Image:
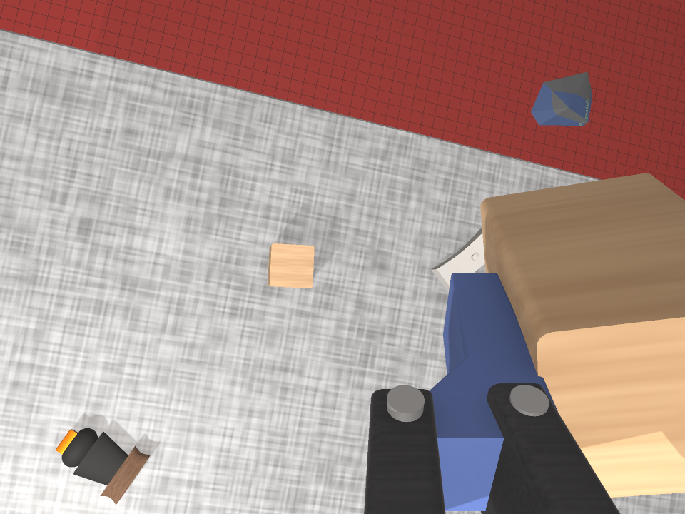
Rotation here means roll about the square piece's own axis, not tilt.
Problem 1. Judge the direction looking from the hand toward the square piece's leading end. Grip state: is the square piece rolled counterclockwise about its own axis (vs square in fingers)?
Yes
